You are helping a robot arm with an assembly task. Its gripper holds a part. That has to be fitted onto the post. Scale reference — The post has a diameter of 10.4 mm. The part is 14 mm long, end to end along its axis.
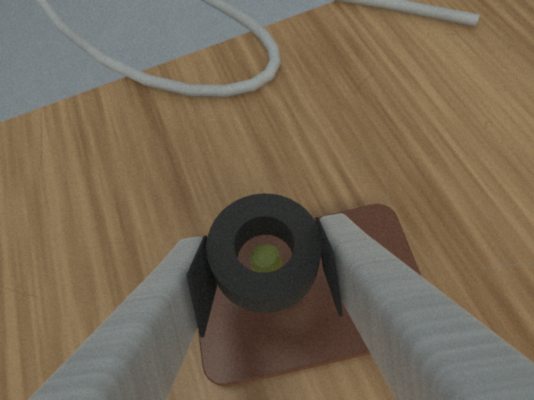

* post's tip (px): (264, 256)
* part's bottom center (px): (265, 260)
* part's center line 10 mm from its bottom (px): (264, 248)
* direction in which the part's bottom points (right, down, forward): [0.03, 0.50, 0.87]
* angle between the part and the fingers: 42.4 deg
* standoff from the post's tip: 1.6 mm
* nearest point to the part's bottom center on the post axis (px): (263, 254)
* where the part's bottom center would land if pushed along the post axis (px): (265, 261)
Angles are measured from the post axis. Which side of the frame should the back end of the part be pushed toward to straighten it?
Left
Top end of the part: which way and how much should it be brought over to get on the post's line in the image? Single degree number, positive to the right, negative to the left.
-4.7°
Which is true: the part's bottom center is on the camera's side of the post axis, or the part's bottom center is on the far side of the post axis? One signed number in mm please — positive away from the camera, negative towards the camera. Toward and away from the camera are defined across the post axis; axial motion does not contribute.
-1.9
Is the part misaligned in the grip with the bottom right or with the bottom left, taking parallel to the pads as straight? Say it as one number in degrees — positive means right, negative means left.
-4.8
